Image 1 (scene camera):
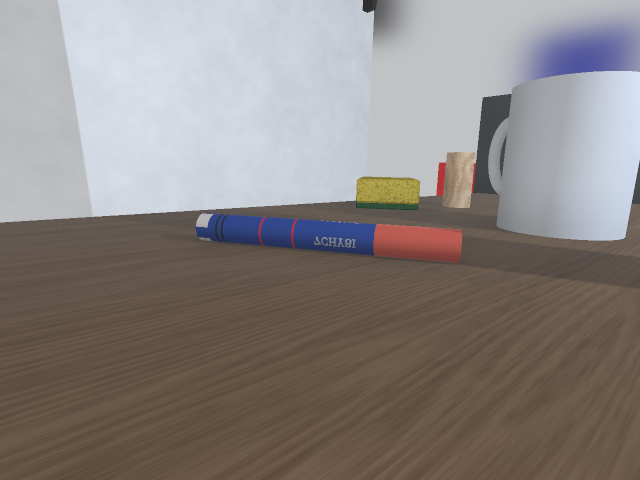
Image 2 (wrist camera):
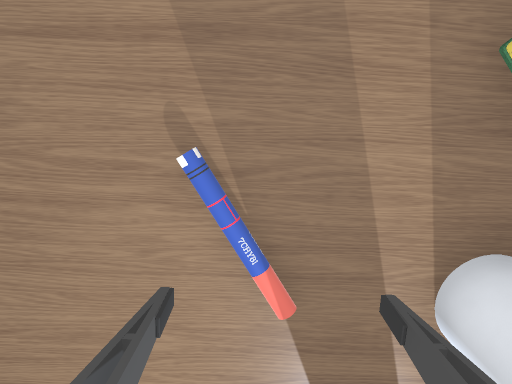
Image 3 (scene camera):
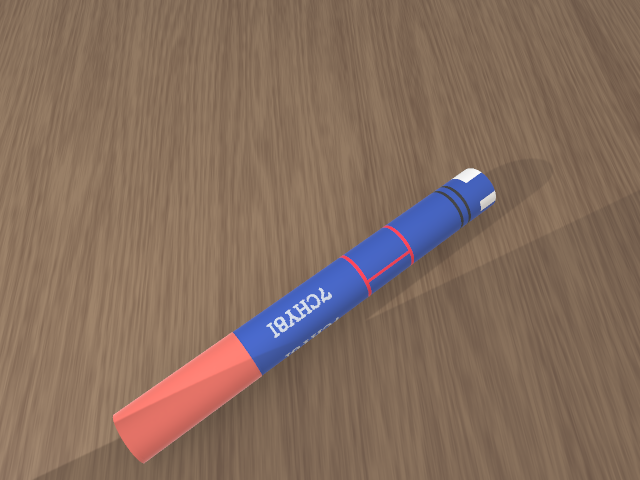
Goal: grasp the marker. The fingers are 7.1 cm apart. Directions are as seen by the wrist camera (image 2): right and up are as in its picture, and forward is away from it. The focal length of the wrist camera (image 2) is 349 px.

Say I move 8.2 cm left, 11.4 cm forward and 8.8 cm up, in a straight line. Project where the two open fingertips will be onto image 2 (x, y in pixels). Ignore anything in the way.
(91, 113) and (197, 117)

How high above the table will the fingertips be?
0.7 cm

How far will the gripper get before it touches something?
All the way

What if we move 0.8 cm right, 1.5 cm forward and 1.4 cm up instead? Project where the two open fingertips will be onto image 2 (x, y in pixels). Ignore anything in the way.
(203, 247) and (386, 253)

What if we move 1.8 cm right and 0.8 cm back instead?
(223, 303) and (443, 310)
